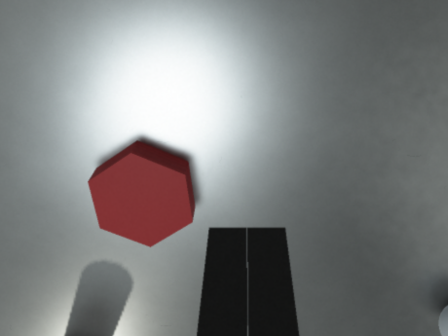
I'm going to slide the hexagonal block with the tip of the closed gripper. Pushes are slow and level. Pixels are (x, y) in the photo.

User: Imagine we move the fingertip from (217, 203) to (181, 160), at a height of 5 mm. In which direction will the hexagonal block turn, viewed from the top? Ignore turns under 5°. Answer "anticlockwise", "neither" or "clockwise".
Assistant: anticlockwise
